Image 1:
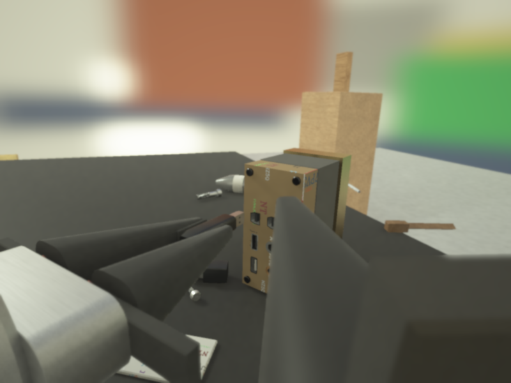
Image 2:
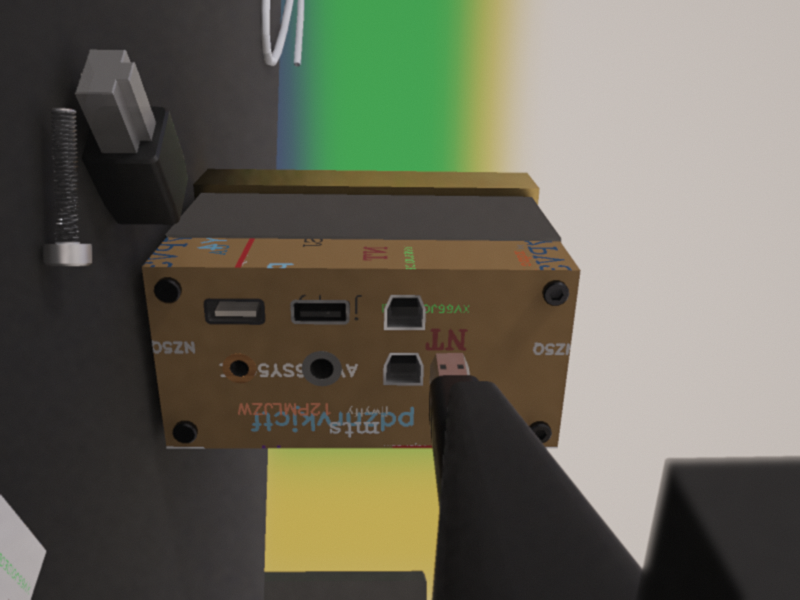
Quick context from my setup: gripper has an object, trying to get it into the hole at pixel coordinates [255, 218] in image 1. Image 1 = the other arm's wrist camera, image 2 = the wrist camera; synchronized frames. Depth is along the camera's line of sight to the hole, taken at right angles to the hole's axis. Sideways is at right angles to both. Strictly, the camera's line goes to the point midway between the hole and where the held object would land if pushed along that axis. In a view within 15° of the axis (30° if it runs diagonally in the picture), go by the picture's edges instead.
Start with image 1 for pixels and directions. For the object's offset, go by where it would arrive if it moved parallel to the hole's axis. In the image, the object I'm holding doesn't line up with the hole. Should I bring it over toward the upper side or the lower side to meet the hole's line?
lower
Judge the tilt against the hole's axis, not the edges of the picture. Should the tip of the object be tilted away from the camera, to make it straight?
No
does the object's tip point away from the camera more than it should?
yes
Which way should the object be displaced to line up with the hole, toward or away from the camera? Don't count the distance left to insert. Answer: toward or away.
away
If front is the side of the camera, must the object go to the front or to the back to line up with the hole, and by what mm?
To the back, 6.7 mm.
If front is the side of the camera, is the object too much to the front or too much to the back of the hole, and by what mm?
Too much to the front, 6.7 mm.
